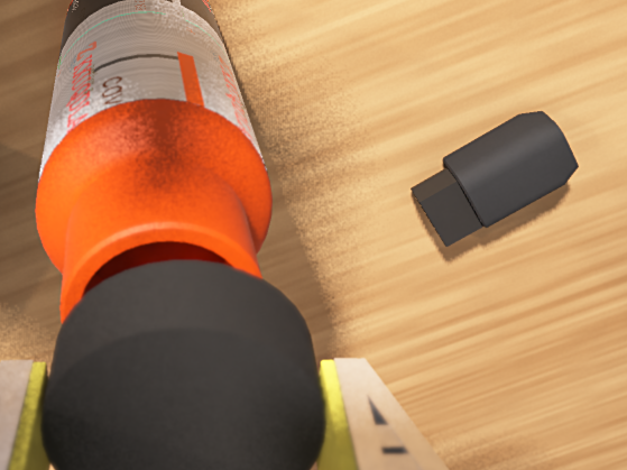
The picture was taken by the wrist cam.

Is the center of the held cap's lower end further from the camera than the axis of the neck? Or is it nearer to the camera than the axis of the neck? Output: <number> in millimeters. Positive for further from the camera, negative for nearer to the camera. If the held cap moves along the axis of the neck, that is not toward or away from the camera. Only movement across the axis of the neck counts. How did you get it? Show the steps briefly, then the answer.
Leading end at (184, 360), neck at (164, 310)
Gap along the axis ≈ 8.6 mm
Pushed straight on, it lands at (180, 318)
Its miss has a component of 9.4 px further from the camera
Scale that way ≈ 5.38 px/mm
Offset = 9.4 / 5.38 = 1.7 mm
Answer: 1.7
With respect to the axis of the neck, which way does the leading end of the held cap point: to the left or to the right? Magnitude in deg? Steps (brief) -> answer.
Leading end at (184, 360)
10 mm back along its center line: (184, 420)
If it were straight, that would be at (191, 417)
The difference has a component of 6.9 px to the left
At about 8.02 px/mm, that's 6.9 / 8.02 = 0.9 mm
Its rear end leans asin(0.9 / 10) = 5° that way, so its leading end points to the right
Answer: right, 5 deg
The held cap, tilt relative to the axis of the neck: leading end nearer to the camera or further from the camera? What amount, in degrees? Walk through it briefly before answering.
If it were straight, the held cap would be seen about 44° from end-on
It's seen about 46° from end-on
Its rear end leans 46 - 44 = 2° further from the camera, so its leading end points nearer to the camera
Answer: nearer, 2 deg
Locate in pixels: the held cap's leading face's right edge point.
(312, 352)
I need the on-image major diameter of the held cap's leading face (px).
256 px
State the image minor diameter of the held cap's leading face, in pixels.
187 px
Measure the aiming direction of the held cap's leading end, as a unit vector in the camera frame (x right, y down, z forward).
[-0.03, -0.48, 0.88]
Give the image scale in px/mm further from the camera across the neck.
5.4
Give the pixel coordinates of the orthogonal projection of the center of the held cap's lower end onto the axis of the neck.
(168, 352)
